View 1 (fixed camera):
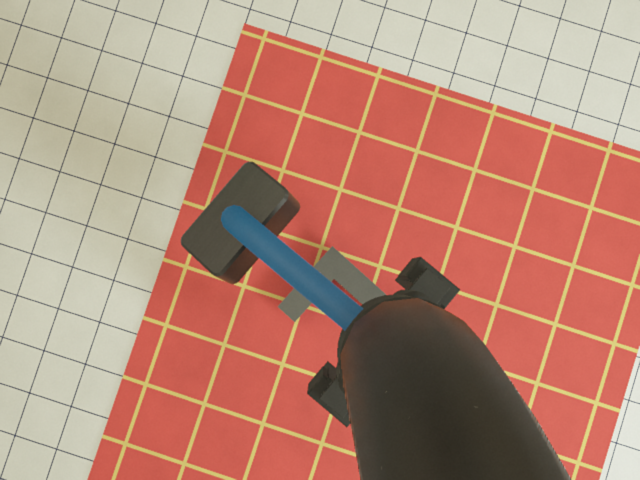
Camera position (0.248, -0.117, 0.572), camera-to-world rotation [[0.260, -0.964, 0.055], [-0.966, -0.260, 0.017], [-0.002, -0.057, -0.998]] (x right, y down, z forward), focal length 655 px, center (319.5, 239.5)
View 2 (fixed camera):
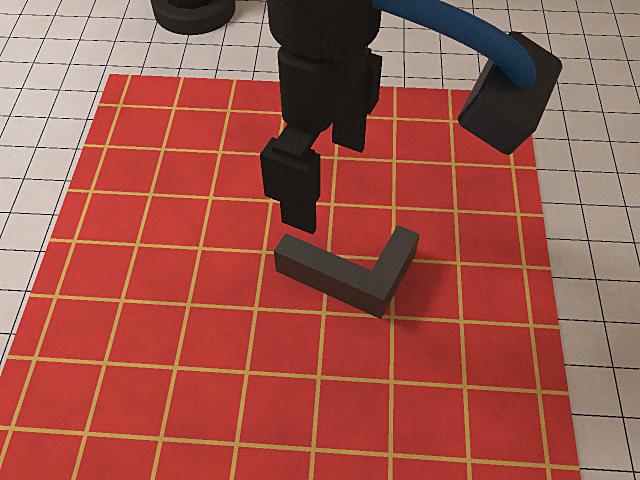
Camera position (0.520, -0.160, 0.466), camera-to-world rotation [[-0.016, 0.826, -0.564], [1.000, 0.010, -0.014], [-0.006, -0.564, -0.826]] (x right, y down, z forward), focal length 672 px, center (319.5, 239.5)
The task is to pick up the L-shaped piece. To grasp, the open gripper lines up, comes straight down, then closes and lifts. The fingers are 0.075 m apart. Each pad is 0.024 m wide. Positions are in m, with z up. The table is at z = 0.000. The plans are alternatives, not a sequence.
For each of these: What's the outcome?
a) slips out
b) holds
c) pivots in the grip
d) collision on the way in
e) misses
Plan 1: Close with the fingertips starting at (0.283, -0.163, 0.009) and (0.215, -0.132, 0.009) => b
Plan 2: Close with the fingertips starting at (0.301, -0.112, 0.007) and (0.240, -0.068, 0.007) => e
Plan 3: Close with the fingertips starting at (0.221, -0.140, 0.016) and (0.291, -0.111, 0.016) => b
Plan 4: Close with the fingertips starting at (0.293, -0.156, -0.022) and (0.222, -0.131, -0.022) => d
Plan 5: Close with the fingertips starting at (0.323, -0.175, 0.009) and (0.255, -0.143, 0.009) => d
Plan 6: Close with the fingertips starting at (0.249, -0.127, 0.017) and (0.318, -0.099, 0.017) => d
